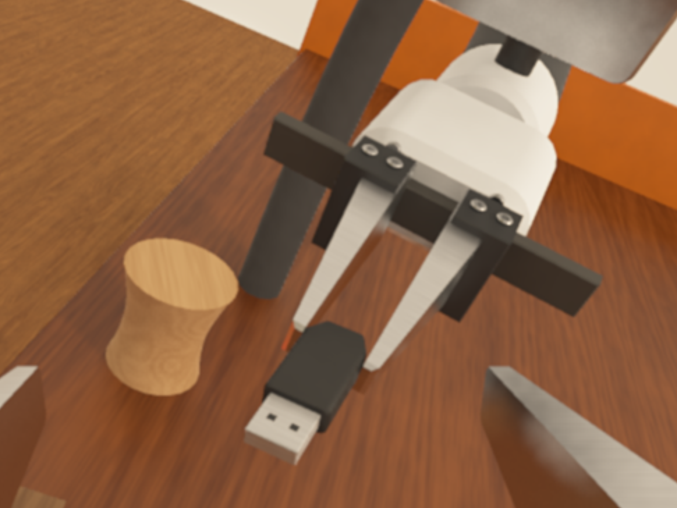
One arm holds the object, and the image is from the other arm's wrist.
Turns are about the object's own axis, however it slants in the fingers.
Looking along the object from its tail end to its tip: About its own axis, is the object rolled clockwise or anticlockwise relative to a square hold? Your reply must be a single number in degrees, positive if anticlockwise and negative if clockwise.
-9

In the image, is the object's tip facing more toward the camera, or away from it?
toward

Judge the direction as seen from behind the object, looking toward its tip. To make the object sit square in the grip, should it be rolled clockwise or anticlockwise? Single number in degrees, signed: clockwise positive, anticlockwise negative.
-9

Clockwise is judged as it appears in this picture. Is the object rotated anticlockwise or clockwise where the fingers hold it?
anticlockwise
